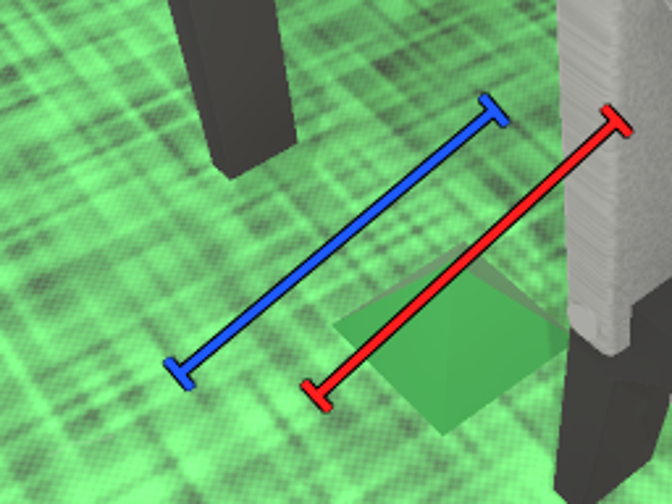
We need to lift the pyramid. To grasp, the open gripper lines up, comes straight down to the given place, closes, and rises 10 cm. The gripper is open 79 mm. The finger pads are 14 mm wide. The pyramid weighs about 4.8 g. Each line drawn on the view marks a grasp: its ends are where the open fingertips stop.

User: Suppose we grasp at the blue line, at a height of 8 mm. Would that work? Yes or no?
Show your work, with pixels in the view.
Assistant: Open fingertips: (179, 374) and (494, 110)
Way in: clear.
Between the pads: nothing. They close 8 mm to the side of it.
Answer: No
